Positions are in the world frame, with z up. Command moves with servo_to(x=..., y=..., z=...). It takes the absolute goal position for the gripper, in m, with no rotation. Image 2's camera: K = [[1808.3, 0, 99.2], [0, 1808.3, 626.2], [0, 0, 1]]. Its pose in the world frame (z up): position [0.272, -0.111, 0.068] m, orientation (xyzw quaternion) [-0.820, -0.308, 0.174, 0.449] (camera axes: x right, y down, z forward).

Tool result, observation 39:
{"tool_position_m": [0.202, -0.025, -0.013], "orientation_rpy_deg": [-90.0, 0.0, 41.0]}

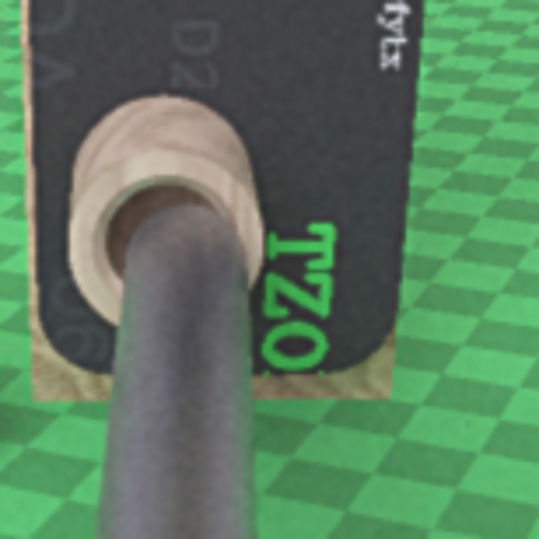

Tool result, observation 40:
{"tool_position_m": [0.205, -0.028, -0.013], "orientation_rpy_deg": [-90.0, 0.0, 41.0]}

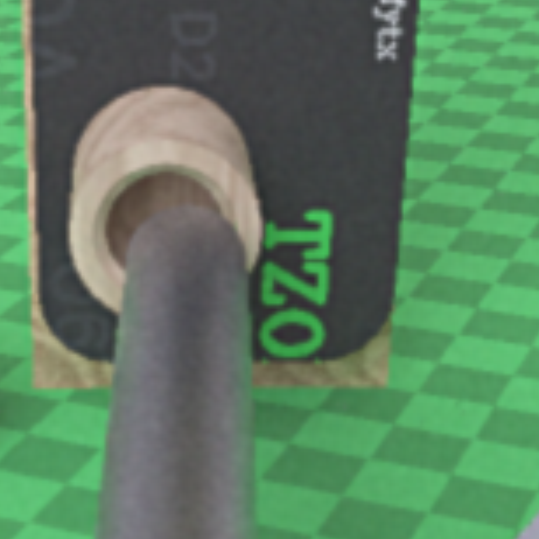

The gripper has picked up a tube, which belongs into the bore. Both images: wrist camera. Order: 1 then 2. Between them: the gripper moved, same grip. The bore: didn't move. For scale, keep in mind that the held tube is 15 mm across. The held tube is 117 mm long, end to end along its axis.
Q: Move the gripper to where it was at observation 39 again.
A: servo_to(x=0.202, y=-0.025, z=-0.013)
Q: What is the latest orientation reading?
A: [-90.0, 0.0, 41.0]
